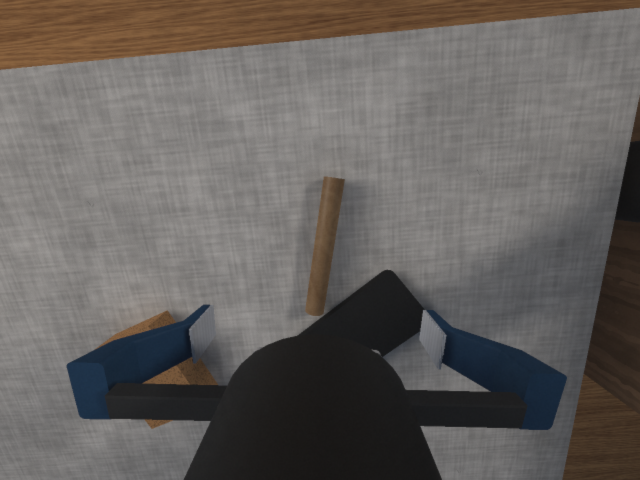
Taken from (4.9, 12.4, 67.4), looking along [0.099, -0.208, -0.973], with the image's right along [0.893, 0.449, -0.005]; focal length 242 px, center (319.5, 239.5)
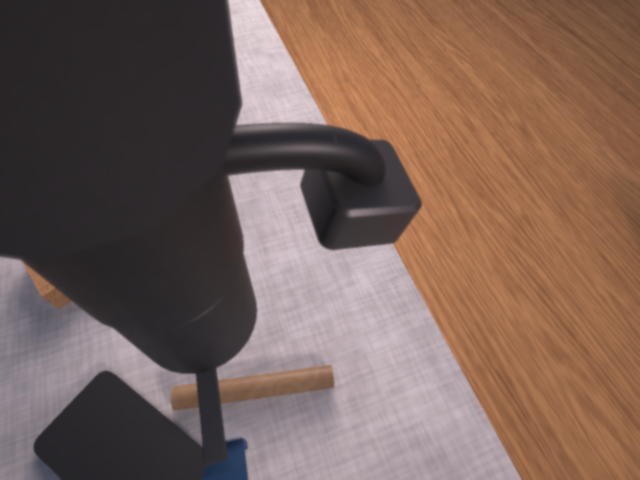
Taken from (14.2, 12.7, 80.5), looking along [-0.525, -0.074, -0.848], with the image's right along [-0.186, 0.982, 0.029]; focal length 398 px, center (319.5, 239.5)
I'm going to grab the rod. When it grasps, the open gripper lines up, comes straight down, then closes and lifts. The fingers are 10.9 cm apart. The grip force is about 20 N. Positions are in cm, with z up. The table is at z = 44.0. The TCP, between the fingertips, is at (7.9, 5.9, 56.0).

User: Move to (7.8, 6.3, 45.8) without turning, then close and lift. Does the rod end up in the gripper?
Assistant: No

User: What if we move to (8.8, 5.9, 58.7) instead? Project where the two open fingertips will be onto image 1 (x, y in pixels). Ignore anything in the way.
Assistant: (207, 362) and (463, 368)

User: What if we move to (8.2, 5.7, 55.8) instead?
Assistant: (219, 321) and (421, 326)

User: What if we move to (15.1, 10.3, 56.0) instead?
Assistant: (374, 307) and (583, 312)

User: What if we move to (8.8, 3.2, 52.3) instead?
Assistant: (235, 326) and (389, 330)
